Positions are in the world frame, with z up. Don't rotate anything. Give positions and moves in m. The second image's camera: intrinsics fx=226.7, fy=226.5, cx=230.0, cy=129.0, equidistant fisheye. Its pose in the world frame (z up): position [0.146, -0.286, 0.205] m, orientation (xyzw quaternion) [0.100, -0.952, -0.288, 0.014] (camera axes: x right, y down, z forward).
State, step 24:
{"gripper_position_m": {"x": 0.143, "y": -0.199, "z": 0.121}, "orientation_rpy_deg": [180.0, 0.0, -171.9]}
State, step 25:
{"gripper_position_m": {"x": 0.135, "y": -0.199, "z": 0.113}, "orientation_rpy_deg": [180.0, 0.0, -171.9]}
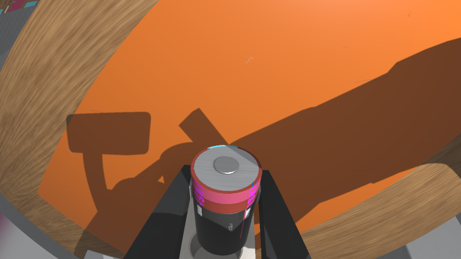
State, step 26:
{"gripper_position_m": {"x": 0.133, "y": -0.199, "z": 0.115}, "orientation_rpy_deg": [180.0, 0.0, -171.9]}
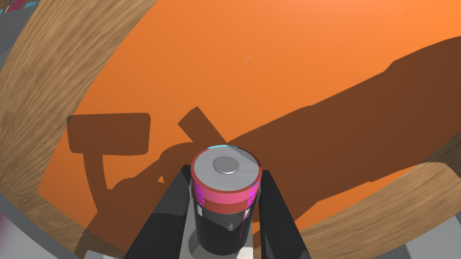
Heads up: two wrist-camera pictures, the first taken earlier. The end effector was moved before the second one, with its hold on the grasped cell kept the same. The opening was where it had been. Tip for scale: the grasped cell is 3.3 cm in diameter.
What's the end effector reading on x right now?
0.133
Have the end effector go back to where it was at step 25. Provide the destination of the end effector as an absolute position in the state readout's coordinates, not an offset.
{"x": 0.135, "y": -0.199, "z": 0.113}
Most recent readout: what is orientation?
[180.0, 0.0, -171.9]
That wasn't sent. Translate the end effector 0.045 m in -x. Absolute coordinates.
{"x": 0.088, "y": -0.199, "z": 0.115}
